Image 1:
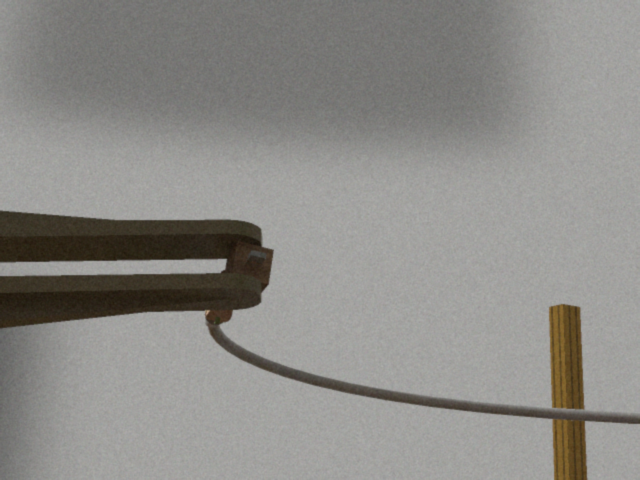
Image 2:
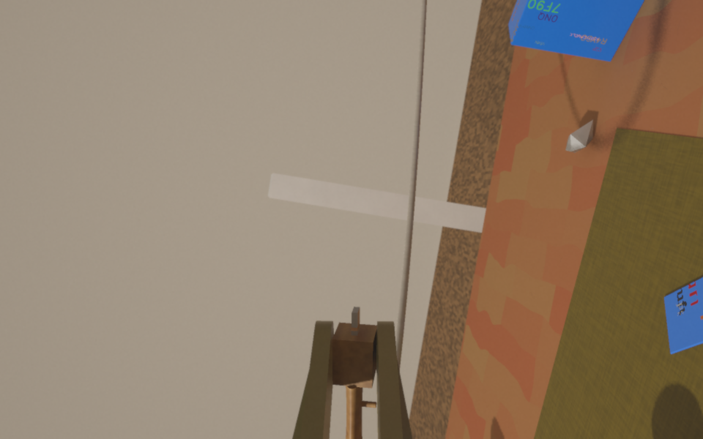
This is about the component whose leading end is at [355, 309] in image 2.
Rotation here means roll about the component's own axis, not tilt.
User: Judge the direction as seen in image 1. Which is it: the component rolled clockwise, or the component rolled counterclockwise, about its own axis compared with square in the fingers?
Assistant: Clockwise
